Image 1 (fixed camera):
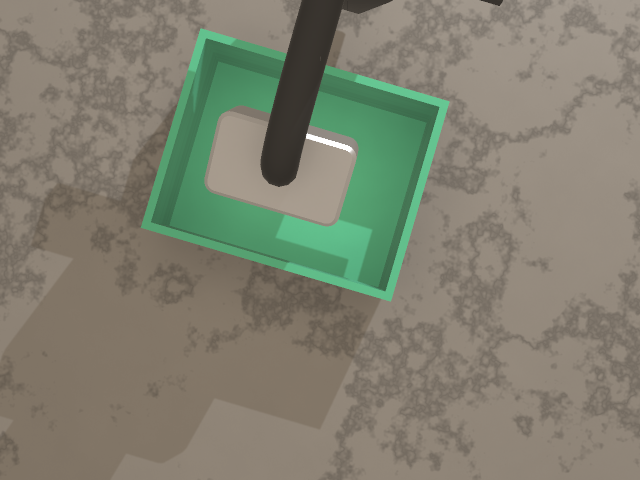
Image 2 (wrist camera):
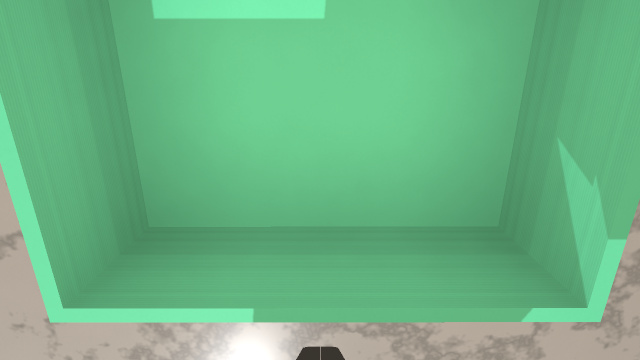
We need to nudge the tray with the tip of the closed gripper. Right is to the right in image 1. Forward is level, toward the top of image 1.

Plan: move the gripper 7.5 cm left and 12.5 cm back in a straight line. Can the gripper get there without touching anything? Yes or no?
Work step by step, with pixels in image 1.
Path of the gripper's tip: (348, 6) to (211, 235)
Height above the table: 1.0 cm to 1.0 cm
After 3.9 cm, a finger hits the tray at (308, 60).
Answer: No
